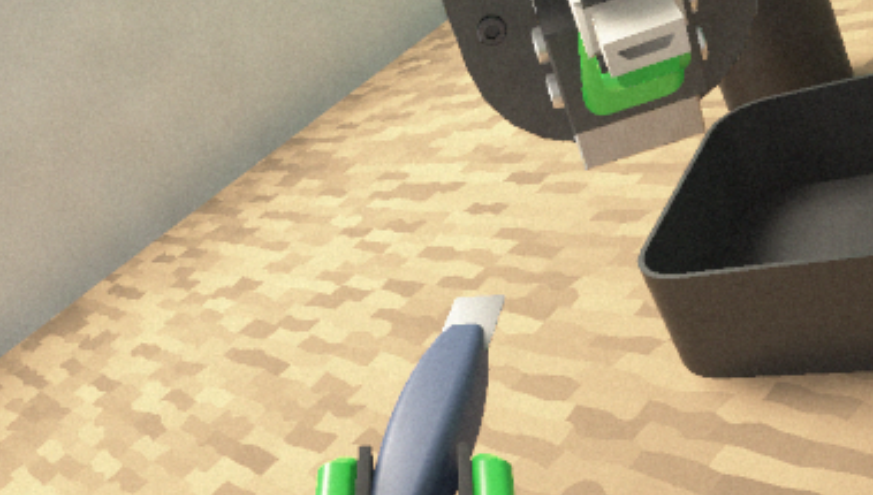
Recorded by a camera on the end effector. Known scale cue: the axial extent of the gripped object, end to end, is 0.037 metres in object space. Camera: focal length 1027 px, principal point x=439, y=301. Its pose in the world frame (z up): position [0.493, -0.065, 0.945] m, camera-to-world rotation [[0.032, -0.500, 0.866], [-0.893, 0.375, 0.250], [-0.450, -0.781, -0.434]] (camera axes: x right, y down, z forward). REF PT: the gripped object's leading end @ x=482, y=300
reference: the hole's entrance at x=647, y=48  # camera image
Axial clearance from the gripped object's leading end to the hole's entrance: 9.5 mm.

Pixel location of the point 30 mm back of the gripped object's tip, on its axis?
x=415, y=478
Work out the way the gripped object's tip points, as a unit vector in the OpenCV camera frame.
[0.22, -0.51, 0.83]
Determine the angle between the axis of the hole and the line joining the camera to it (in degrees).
25 degrees
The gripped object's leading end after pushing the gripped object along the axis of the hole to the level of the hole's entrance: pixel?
x=478, y=253
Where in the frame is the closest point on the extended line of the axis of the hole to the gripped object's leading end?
x=664, y=85
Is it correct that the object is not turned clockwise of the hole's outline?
No
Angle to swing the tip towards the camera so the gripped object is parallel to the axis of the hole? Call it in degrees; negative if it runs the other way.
8
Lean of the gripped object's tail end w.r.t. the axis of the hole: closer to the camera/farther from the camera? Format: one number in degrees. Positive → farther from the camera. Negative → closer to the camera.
-8
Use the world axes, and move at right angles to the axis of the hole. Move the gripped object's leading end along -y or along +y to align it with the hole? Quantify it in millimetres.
-y, 26.5 mm
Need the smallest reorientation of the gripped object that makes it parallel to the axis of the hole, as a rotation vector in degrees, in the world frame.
[-1, -10, 11]
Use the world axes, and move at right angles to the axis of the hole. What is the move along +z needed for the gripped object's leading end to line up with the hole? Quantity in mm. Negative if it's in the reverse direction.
14.7
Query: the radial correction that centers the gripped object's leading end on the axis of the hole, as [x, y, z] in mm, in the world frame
[-1.6, -26.5, 14.7]
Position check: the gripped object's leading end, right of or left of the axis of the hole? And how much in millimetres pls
Left, 23.1 mm
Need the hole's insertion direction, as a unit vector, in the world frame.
[0.99, 0.00, 0.11]
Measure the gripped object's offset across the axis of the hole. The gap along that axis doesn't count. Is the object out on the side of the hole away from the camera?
Yes
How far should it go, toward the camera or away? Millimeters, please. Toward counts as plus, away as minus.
+19.7 mm
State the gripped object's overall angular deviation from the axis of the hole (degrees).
14 degrees
